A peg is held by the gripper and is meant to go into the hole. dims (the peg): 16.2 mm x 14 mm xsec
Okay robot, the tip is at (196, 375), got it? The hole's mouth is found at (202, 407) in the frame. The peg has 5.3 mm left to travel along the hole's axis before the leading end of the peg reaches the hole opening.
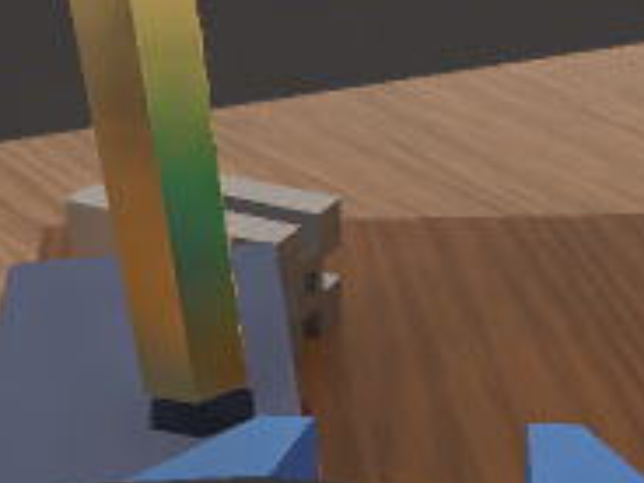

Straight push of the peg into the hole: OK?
Yes. It's lined up and straight, so push it straight in.

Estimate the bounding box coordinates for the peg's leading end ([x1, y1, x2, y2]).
[144, 350, 247, 403]

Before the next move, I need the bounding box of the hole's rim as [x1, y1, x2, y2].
[150, 380, 253, 436]

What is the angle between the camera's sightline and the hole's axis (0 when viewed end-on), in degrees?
60 deg

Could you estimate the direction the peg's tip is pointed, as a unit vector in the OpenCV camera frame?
[0.00, 0.83, 0.56]

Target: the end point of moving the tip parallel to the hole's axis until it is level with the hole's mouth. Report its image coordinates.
(201, 407)
